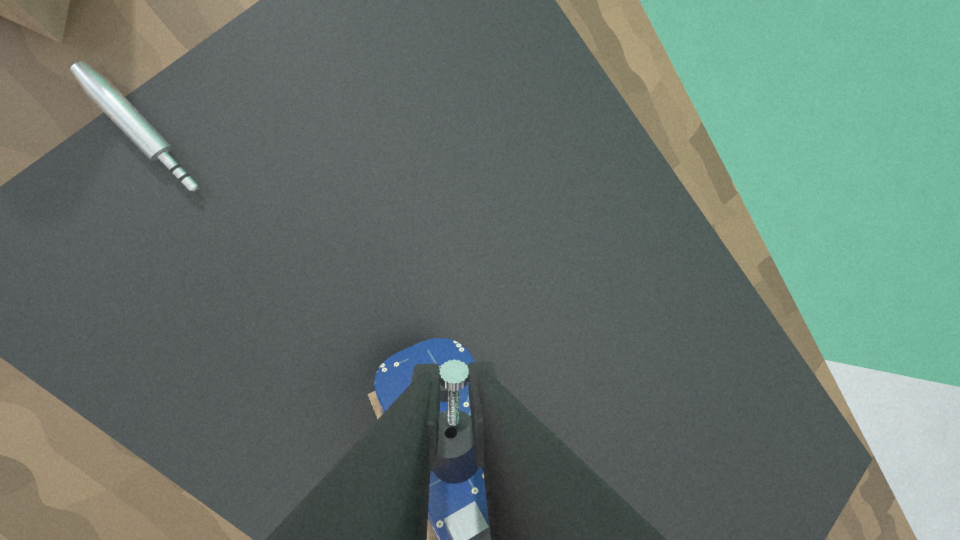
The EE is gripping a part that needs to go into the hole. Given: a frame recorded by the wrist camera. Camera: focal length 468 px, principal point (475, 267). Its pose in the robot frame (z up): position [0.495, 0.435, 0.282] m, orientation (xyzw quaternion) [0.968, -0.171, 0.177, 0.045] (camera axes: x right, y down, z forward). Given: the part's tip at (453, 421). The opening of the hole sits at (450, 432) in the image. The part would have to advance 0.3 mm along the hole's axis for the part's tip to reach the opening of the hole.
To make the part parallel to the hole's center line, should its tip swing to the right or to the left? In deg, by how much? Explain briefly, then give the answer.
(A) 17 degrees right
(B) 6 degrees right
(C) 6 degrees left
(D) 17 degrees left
Tip at (453, 421)
20 mm back along its center line: (454, 373)
If it were straight, that would be at (444, 374)
The difference has a component of 9.4 px to the right
At about 4.18 px/mm, that's 9.4 / 4.18 = 2.2 mm
Its tail end leans asin(2.2 / 20) = 6° that way, so its tip points to the left
Final answer: B

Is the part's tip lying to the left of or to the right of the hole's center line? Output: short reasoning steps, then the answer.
Tip at (453, 421), hole at (450, 432)
Gap along the axis ≈ 0.3 mm
Pushed straight in, it lands at (453, 421)
Its miss has a component of 4.3 px to the right
Scale that way ≈ 3.8 px/mm
Offset = 4.3 / 3.8 = 1.1 mm
Final answer: Right

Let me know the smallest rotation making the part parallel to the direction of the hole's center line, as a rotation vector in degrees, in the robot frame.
[-2, -3, 5]

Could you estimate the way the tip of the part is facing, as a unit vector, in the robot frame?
[-0.10, -0.81, -0.58]

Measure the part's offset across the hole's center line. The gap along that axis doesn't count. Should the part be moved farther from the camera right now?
No

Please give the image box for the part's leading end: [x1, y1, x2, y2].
[447, 416, 458, 426]

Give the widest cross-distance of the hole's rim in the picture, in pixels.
13 px

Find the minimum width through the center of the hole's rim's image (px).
11 px

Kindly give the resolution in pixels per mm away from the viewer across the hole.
3.4

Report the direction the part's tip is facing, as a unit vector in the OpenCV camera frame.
[-0.04, 0.78, 0.62]

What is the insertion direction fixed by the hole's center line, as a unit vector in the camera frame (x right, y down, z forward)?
[0.07, 0.77, 0.63]

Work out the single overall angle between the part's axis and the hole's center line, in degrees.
6 degrees
